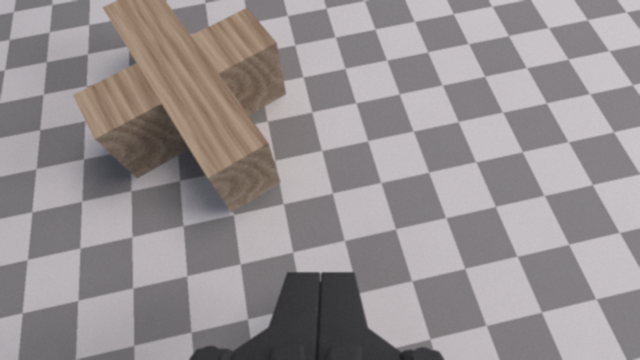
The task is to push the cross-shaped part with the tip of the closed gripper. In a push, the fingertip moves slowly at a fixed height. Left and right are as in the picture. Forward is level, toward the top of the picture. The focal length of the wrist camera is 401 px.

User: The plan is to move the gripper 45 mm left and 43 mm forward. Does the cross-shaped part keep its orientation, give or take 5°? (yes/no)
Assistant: no

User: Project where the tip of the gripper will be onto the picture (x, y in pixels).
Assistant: (175, 147)
